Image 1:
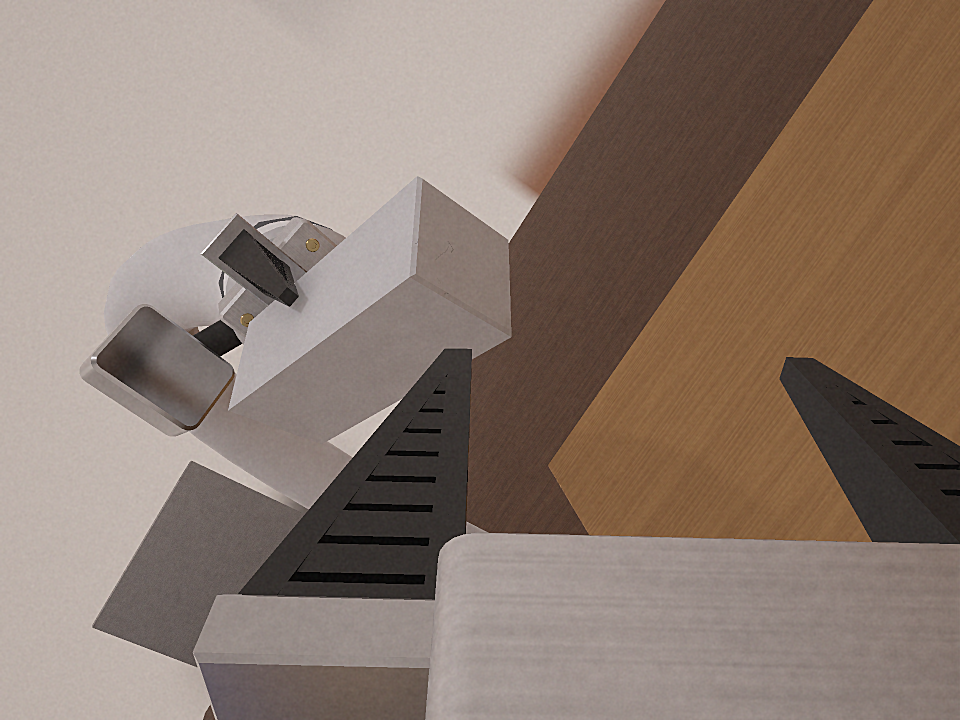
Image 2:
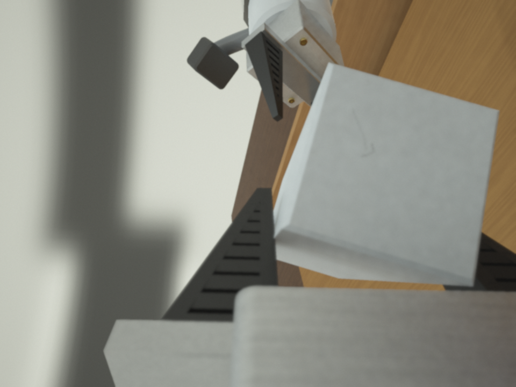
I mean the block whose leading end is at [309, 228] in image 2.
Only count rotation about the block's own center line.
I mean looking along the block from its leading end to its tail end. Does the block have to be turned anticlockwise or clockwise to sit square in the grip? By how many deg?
Clockwise, 15 deg
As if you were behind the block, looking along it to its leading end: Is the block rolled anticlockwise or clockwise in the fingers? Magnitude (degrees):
Clockwise, 15 deg
